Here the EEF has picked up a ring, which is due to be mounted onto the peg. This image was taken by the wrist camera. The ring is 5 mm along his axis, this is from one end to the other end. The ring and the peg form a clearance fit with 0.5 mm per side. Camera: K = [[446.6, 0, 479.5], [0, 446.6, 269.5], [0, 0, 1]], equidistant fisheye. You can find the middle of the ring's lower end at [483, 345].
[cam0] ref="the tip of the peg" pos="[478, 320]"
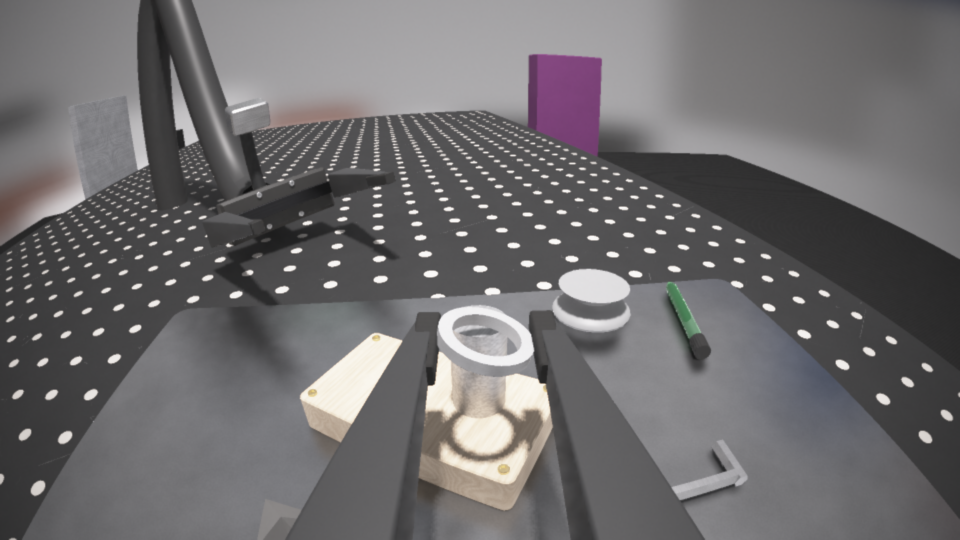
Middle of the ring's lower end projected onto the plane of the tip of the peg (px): [483, 355]
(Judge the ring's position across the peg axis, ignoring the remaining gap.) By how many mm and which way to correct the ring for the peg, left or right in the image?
2.0 mm left
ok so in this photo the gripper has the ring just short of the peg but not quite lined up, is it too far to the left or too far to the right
too far to the right
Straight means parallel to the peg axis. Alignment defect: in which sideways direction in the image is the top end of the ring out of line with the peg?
Right
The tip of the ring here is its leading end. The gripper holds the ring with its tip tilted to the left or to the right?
The tip is tilted to the left.
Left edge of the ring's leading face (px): [436, 336]
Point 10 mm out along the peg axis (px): [477, 297]
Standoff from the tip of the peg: 4.1 mm
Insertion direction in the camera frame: [0.01, 0.90, 0.44]
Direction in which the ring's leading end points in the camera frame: [-0.23, 0.88, 0.42]
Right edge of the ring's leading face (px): [530, 354]
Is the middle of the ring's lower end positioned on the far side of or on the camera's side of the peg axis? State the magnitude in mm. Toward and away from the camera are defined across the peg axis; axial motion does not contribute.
Camera's side, 22.6 mm
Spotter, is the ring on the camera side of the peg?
Yes
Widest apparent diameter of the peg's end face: 59 px
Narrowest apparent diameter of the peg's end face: 32 px
